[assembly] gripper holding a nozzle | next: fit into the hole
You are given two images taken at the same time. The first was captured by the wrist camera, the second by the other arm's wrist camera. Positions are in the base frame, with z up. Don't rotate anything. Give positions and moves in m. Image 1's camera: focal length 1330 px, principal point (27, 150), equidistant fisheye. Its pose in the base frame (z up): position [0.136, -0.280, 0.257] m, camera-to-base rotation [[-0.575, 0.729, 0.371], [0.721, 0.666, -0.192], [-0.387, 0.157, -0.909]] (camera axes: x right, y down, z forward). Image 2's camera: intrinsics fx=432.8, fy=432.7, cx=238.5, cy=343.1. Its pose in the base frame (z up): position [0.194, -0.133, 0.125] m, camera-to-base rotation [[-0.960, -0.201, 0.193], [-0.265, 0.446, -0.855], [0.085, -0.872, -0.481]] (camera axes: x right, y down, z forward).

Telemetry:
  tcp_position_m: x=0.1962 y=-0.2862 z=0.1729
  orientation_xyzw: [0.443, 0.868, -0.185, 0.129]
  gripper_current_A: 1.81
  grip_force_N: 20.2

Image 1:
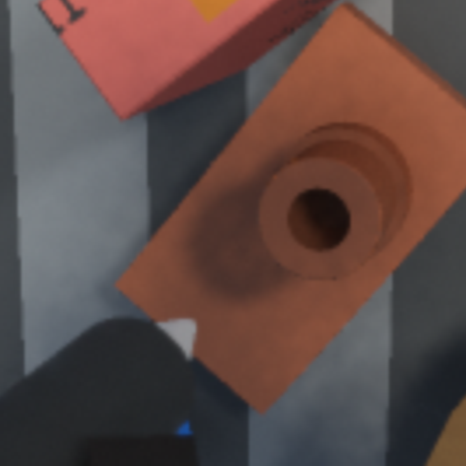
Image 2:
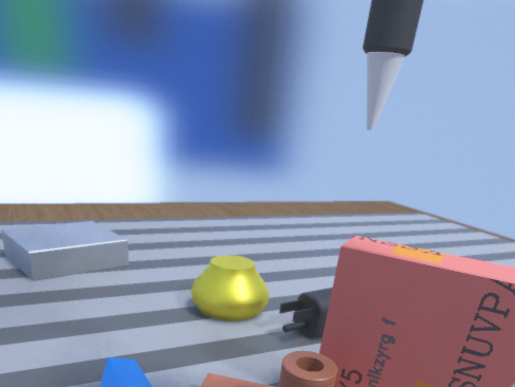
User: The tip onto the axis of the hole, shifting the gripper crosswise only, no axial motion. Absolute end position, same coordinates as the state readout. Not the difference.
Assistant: x=0.2003 y=-0.2832 z=0.1729
